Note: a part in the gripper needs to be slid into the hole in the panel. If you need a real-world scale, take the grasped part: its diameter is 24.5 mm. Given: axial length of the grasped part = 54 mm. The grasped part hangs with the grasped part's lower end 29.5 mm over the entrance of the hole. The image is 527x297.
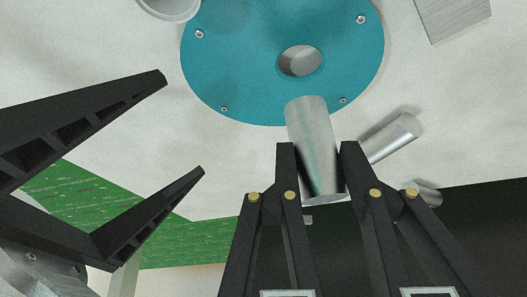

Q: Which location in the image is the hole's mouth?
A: (300, 64)
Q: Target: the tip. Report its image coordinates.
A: (304, 106)
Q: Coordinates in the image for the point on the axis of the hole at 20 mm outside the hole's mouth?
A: (302, 89)
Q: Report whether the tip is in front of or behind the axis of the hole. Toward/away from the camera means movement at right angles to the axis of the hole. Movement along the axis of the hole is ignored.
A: Behind
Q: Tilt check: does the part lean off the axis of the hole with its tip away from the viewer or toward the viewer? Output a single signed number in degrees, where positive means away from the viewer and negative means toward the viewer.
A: -10
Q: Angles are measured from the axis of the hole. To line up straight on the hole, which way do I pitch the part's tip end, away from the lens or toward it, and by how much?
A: Away from the lens, 10°
